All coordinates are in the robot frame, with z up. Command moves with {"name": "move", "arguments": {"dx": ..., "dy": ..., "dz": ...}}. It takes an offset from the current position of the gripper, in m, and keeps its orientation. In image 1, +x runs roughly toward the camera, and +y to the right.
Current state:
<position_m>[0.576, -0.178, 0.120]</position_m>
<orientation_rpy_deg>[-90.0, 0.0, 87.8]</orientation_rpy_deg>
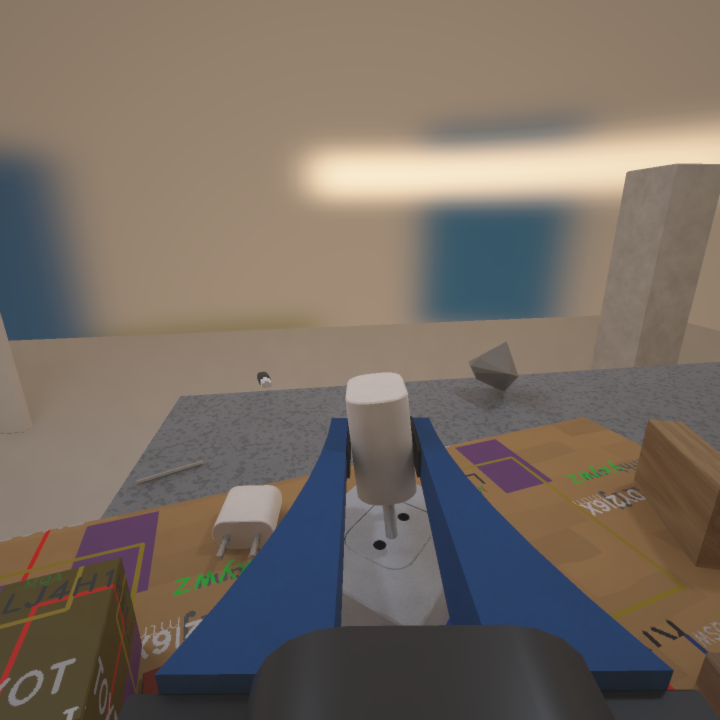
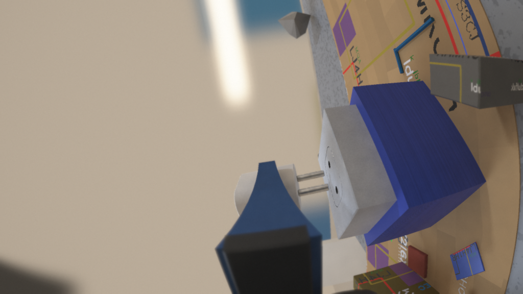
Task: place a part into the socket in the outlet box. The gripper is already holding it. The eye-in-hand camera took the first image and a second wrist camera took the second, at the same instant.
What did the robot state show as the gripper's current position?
[0.576, -0.178, 0.120]

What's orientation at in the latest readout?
[-90.0, 0.0, 87.8]

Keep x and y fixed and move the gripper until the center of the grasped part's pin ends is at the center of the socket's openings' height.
{"name": "move", "arguments": {"dx": 0.000, "dy": 0.000, "dz": -0.004}}
